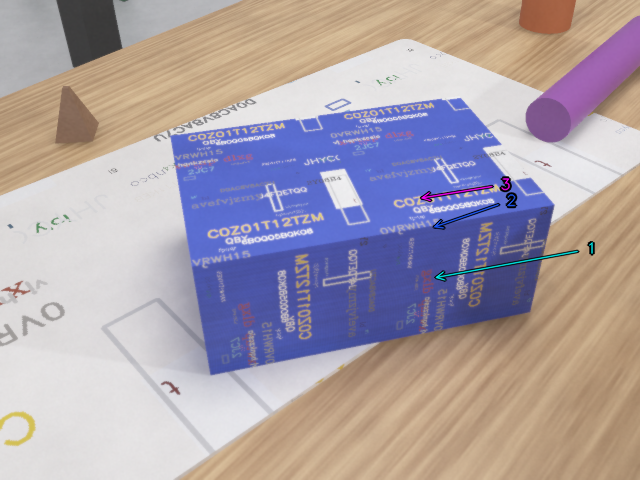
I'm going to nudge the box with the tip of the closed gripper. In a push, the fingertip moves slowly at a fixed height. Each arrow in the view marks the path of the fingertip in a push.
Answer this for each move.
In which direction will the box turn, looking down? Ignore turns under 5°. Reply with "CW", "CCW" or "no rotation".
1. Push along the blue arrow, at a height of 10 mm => no rotation
